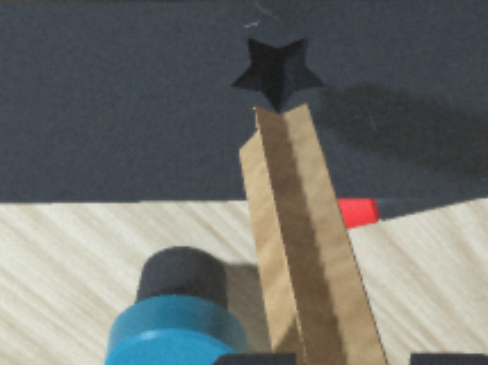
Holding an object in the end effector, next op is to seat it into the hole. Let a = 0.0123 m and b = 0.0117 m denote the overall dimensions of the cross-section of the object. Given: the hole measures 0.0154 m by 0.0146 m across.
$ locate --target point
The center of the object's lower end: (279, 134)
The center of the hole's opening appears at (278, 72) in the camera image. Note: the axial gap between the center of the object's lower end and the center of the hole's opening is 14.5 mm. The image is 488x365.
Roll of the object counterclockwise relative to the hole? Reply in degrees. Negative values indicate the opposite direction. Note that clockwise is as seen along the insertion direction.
-1
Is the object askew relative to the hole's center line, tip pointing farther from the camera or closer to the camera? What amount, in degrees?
farther, 8°
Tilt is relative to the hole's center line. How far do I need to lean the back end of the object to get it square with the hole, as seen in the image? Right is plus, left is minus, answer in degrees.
-6°
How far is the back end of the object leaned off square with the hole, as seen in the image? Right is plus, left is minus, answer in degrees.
6°
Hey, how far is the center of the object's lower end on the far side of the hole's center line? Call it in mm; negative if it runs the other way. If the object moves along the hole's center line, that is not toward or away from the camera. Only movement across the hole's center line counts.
1.4
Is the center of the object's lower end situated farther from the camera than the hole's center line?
yes
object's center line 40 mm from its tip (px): (320, 299)
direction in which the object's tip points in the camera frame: [-0.10, -0.52, 0.85]
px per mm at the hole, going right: 6.3
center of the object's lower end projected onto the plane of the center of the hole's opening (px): (278, 80)
